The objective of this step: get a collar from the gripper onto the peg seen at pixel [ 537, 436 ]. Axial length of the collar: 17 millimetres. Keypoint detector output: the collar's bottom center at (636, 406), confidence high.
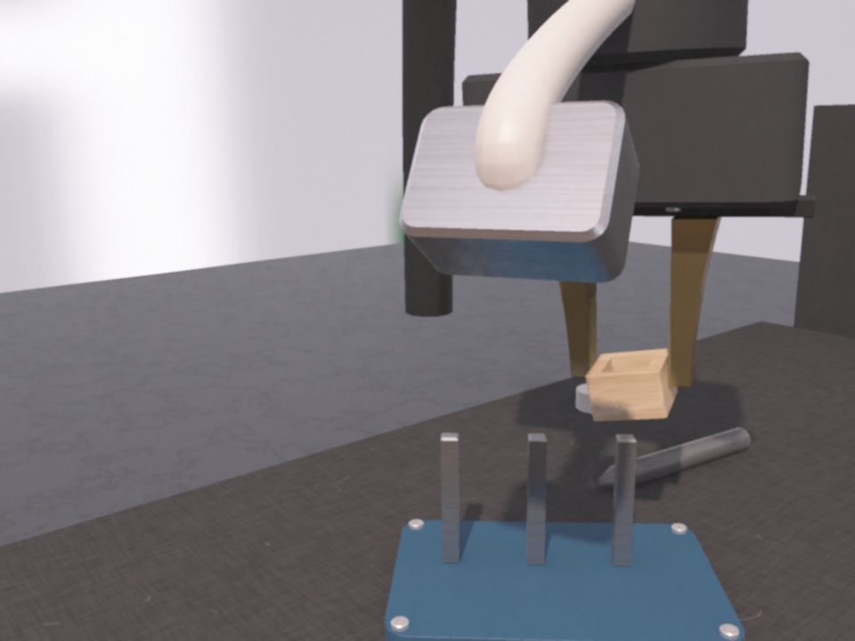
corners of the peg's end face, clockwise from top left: (530, 433), (543, 433), (544, 438), (531, 438)
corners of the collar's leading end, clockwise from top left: (608, 395), (678, 391), (666, 418), (592, 422)
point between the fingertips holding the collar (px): (631, 379)
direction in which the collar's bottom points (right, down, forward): [0.22, 0.95, 0.21]
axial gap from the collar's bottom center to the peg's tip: 5 mm
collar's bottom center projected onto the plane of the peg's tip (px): (635, 420)
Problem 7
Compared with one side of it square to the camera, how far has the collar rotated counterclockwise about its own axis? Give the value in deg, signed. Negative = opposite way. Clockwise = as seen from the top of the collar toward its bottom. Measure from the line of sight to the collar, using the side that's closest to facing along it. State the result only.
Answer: -14
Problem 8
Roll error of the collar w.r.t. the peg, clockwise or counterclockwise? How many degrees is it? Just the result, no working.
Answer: clockwise, 21°
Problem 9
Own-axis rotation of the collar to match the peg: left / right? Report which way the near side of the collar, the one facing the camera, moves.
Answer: right
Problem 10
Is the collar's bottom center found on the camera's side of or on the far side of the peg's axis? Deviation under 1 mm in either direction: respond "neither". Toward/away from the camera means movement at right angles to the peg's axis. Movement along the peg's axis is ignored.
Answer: far side
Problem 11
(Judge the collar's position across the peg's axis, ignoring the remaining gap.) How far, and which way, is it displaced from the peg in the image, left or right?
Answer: 35 mm right
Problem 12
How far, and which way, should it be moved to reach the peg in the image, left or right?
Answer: 35 mm left
